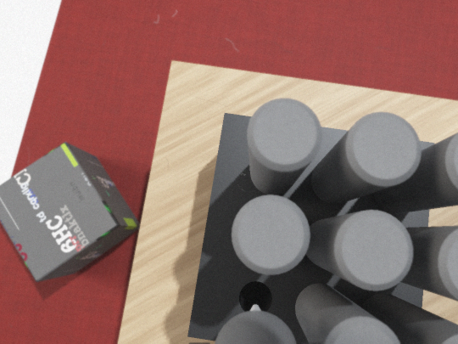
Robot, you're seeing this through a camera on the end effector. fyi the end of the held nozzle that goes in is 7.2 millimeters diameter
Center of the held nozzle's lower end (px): [255, 308]
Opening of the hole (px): [255, 298]
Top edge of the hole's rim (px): [255, 281]
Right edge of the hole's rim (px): [272, 298]
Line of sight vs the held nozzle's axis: 12 degrees
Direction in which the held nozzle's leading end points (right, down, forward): [0.00, 0.13, 0.99]
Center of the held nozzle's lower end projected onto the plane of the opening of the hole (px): [255, 295]
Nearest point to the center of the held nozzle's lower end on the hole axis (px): [255, 311]

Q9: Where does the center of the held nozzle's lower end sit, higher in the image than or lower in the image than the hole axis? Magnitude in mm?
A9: 0.6 mm higher

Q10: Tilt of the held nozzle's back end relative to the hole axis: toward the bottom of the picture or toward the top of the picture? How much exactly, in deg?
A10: 3 degrees down
